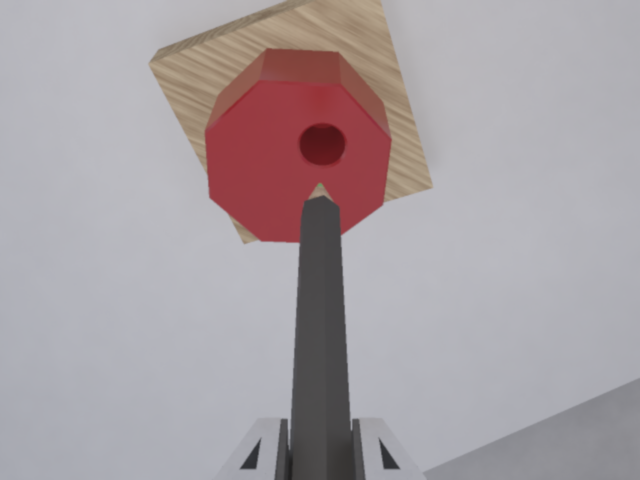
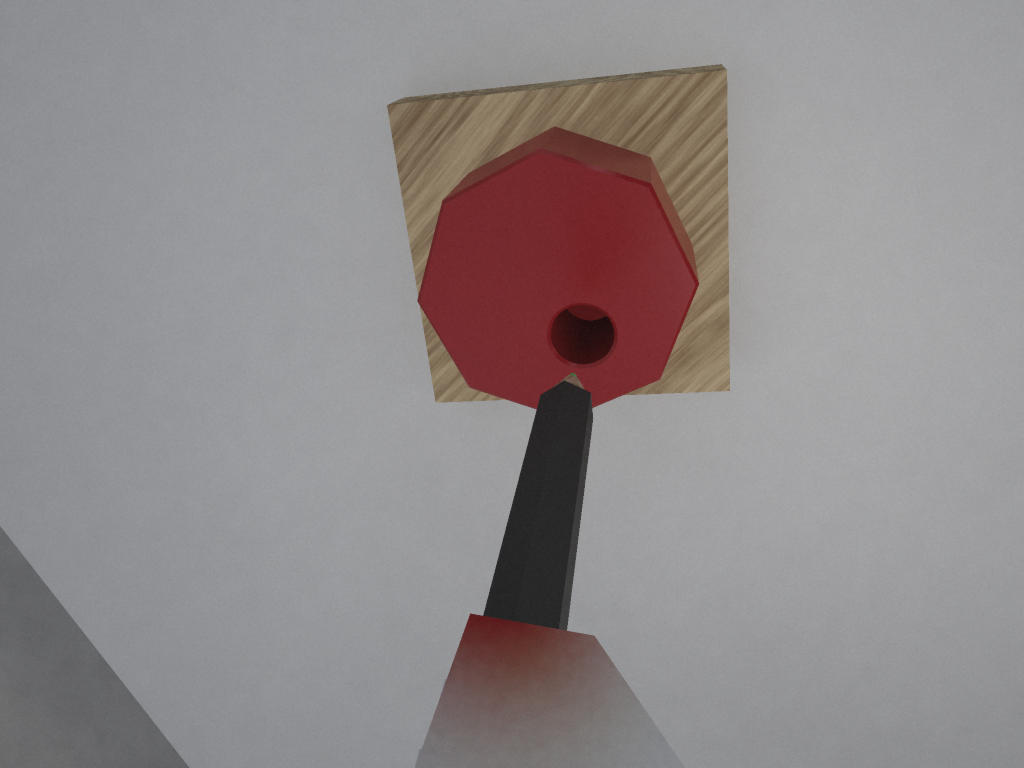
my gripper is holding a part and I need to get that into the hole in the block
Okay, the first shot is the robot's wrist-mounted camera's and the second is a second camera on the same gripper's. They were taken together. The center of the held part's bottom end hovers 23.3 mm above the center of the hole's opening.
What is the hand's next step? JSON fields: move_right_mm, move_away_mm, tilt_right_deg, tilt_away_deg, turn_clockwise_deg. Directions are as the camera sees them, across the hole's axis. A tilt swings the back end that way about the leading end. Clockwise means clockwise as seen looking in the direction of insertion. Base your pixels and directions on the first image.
{"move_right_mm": 0.7, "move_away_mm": -0.5, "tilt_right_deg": 0, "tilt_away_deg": 0, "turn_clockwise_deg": 0}
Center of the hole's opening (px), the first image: [322, 146]
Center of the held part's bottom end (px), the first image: [320, 184]
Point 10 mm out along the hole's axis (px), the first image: [322, 161]
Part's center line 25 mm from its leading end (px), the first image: [320, 235]
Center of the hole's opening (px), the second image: [582, 336]
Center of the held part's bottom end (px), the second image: [572, 375]
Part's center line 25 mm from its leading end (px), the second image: [561, 434]
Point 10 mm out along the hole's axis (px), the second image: [578, 353]
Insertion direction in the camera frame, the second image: [0.14, -0.42, 0.90]
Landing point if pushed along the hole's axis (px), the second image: [581, 332]
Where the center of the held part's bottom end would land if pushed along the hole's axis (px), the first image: [320, 147]
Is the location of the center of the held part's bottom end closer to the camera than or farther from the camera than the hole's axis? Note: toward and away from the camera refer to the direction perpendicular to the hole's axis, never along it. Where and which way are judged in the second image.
Closer
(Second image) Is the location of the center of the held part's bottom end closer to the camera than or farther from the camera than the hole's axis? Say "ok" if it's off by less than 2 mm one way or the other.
ok
